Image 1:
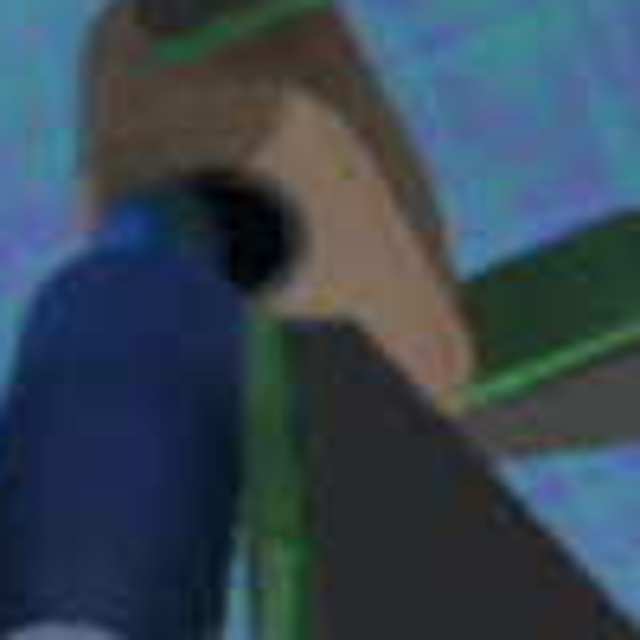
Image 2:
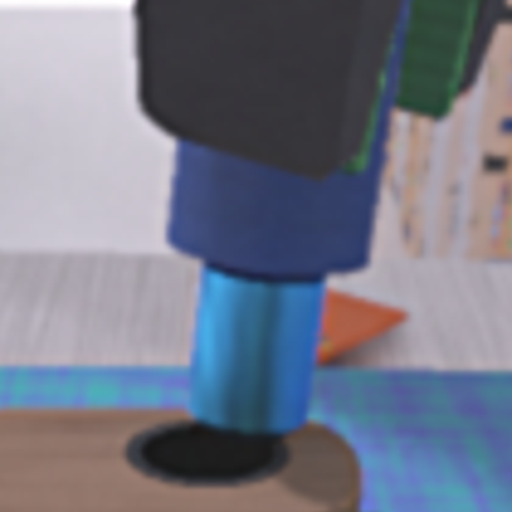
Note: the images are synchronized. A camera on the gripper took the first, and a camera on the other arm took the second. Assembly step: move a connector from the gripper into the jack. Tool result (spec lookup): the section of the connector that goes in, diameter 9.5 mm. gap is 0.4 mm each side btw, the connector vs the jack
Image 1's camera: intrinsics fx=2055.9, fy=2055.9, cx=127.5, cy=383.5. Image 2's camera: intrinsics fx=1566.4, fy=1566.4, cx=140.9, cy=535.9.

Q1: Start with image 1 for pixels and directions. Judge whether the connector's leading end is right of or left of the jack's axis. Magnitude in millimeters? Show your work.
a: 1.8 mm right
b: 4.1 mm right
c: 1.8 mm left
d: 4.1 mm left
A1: Tip at (160, 232), jack at (219, 241)
Gap along the axis ≈ 0.6 mm
Pushed straight in, it lands at (160, 228)
Its miss has a component of 58.0 px left
Scale that way ≈ 14.3 px/mm
Offset = 58.0 / 14.3 = 4.1 mm
=> d
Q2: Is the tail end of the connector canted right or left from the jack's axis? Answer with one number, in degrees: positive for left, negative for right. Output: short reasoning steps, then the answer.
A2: Tip at (160, 232)
30 mm back along its center line: (108, 504)
If it were straight, that would be at (169, 524)
The difference has a component of 59.9 px left
At about 17.24 px/mm, that's 59.9 / 17.24 = 3.5 mm
Its tail end leans asin(3.5 / 30) = 7° that way, so its tip points right
=> 7
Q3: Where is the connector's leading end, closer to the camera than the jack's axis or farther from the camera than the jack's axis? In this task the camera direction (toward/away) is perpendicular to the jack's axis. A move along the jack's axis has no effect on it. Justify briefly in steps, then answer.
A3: Image 1: tip at (160, 232), jack at (219, 241)
Image 2: tip at (244, 428), jack at (207, 452)
Let g be the gap along the axis, d the offset away from image 1's camera, and s the offset to the right in image 1
s ≈ -4.1 mm
In image 1 it looks -0.9 mm out along the axis: 0.57 g + 0.82 d + 0.02 s = -0.9
In image 2 it looks 1.9 mm out along the axis: 0.91 g + 0.16 d - 0.38 s = 1.9
Solving: g = 0.6 mm, d = -1.4 mm
=> closer
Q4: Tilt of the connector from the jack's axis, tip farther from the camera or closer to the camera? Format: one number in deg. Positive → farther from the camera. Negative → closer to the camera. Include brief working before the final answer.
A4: If it were straight, the connector would be seen about 34° from end-on
It's seen about 32° from end-on
Its tail end leans 34 - 32 = 2° closer to the camera, so its tip points farther from the camera
=> 2
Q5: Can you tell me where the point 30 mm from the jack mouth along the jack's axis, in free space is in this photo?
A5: (239, 531)
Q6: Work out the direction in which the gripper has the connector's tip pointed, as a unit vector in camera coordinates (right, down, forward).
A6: [0.11, -0.58, 0.81]
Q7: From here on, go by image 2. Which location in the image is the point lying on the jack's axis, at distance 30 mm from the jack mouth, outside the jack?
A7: (216, 45)
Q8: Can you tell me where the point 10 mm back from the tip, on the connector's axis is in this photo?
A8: (260, 303)
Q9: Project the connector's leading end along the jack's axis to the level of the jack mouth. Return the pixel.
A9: (243, 435)
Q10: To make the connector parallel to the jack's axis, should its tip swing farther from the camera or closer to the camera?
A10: farther
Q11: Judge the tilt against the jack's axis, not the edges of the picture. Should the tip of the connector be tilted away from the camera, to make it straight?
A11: Yes
